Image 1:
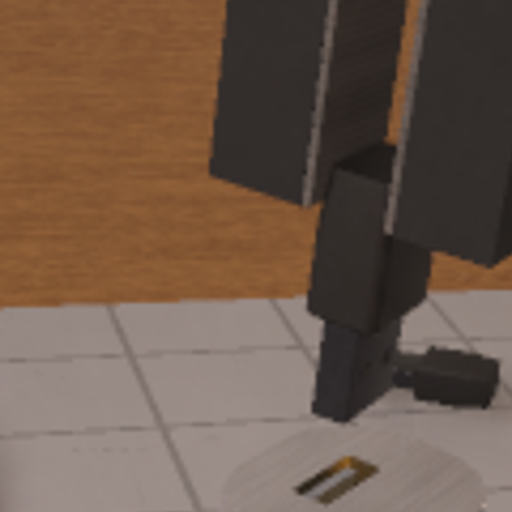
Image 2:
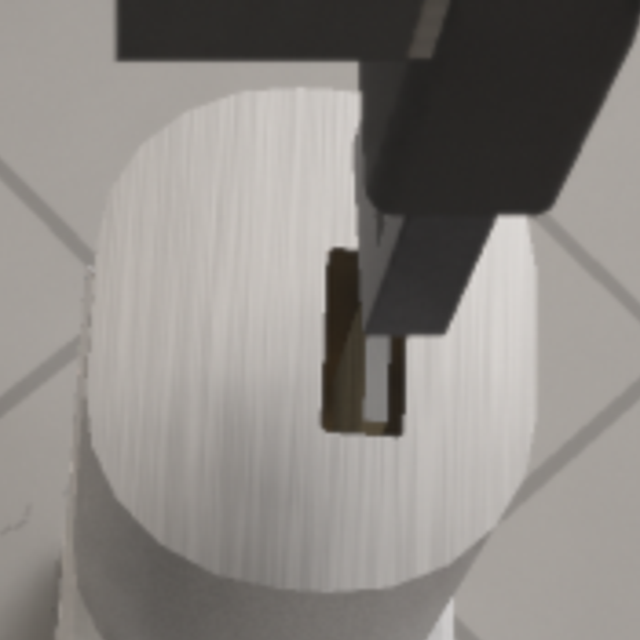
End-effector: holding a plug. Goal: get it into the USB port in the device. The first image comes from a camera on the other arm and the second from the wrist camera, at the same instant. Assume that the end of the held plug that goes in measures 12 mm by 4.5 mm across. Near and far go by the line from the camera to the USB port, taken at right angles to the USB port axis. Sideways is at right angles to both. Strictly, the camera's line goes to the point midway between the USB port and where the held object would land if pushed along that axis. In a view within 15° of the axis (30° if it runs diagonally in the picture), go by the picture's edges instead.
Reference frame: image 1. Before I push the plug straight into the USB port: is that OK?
Not yet. Roll the plug 4.5° clockwise, as seen from its back end. Then slide it straight in.

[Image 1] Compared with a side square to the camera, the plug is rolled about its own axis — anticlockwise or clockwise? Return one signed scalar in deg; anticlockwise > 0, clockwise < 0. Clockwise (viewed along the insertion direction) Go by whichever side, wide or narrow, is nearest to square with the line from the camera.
-23.8
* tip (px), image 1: [351, 402]
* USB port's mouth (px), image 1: [338, 479]
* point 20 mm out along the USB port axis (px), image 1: [361, 325]
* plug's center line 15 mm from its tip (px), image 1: [370, 283]
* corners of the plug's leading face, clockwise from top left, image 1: [309, 414], [358, 379], [391, 391], [344, 426]
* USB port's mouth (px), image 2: [365, 341]
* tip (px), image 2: [398, 239]
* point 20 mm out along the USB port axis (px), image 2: [444, 123]
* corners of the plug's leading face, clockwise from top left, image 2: [351, 144], [433, 144], [446, 338], [362, 338]
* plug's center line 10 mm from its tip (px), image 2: [441, 119]
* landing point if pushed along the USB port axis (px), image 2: [361, 341]
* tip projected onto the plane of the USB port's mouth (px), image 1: [339, 480]
